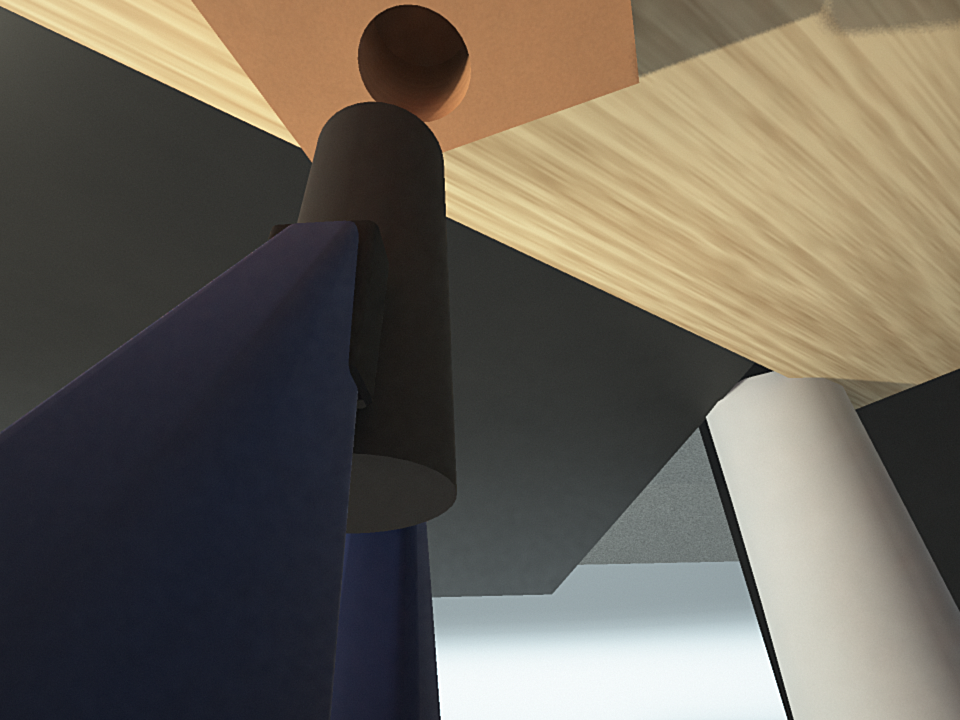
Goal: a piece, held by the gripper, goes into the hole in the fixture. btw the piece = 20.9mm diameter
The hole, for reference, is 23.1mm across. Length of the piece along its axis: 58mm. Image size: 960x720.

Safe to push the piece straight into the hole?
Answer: No. Tilt the piece's tail end 2° to the left and 3° further from the camera, pivoting on its leading end. Shift the piece 3 mm to the right and 1 mm nearer to the camera. Then guide it straight in.
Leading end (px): [381, 164]
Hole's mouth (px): [415, 68]
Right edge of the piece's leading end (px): [442, 176]
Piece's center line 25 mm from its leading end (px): [371, 267]
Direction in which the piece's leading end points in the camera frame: [-0.08, -0.80, 0.60]
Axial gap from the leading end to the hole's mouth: 33 mm
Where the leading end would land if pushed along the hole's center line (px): [397, 69]
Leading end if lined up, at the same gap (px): [403, 163]
